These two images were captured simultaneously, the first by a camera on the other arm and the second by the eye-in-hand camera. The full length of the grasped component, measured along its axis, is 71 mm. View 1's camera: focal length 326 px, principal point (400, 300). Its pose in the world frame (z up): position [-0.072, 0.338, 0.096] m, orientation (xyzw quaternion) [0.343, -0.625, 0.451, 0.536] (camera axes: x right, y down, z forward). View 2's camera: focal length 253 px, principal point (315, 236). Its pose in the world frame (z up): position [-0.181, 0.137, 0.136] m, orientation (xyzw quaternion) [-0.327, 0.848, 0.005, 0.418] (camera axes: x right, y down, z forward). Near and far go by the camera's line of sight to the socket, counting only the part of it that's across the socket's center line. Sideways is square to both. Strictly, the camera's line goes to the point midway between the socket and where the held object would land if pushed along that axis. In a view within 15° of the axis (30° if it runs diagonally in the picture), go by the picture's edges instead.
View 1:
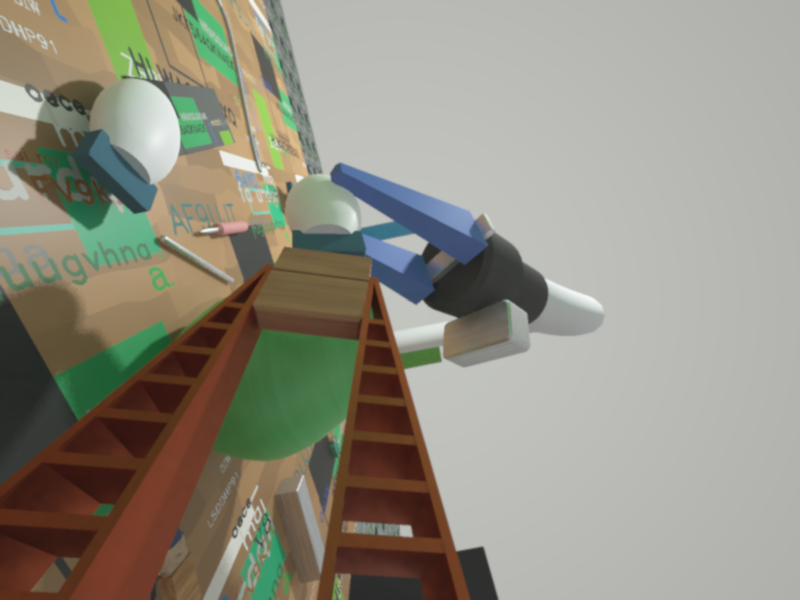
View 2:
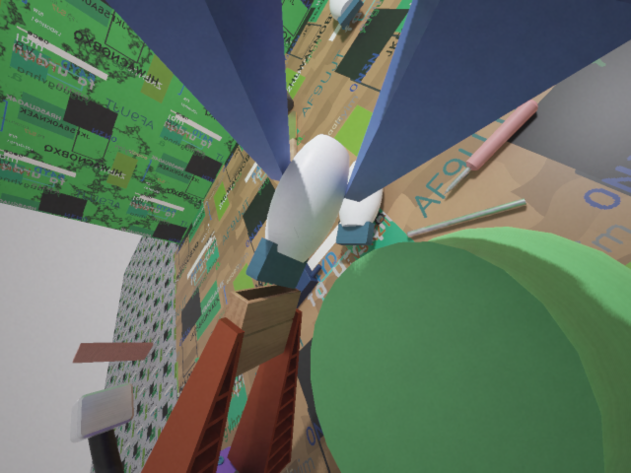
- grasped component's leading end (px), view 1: (330, 257)
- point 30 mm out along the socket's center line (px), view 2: (285, 229)
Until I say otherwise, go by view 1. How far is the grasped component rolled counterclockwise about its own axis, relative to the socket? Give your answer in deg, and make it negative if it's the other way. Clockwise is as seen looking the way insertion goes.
+1
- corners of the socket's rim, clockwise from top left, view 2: (235, 291), (285, 283), (297, 290), (248, 300)
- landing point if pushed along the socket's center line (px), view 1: (328, 263)
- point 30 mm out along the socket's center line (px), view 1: (340, 228)
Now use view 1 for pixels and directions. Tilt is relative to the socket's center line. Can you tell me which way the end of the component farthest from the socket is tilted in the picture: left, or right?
Left
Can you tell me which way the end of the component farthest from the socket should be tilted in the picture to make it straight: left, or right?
Right
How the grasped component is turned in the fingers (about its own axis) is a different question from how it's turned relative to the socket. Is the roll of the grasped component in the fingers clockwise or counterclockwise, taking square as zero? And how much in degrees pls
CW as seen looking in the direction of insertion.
clockwise, 29°
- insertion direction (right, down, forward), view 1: [-0.02, 0.66, -0.75]
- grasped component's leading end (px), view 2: (272, 282)
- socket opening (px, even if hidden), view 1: (328, 263)
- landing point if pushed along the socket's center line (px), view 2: (269, 291)
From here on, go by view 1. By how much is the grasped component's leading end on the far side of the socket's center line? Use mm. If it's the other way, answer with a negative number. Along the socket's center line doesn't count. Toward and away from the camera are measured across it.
0
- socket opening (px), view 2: (269, 290)
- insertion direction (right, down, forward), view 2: [-0.27, 0.95, 0.13]
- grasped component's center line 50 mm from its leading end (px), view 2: (315, 187)
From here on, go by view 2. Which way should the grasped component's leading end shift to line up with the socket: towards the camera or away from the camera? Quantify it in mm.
0 mm
